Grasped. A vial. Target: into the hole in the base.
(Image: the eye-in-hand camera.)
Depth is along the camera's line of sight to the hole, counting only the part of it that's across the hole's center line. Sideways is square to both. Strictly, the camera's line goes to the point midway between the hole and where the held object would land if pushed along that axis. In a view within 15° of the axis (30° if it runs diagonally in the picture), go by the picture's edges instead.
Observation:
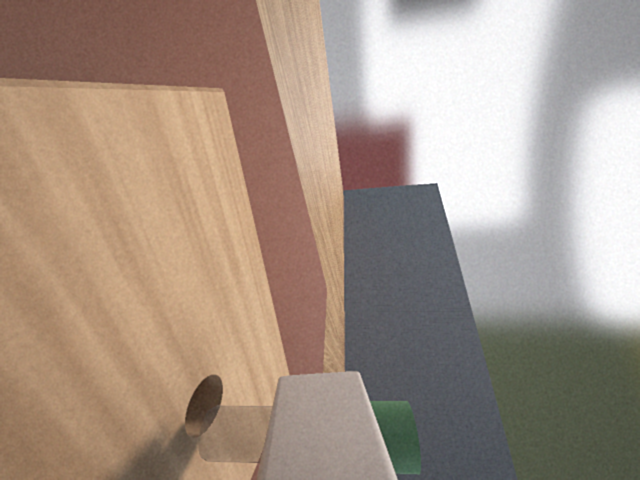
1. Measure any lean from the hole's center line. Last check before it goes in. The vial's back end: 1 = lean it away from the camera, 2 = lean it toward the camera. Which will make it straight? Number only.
2
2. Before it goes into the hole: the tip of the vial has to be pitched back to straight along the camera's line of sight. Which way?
Away from the lens
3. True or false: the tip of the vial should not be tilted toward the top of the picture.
False
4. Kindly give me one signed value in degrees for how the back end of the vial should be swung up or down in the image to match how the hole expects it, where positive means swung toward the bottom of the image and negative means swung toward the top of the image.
+12°
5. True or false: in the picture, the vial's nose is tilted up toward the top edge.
False
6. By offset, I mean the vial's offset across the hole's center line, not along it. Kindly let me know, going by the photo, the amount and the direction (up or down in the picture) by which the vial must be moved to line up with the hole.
Up, 3.9 mm
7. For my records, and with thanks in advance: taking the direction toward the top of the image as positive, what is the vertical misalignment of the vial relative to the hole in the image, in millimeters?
-3.9 mm
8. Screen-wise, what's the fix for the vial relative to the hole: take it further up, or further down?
Take it further up on the screen.
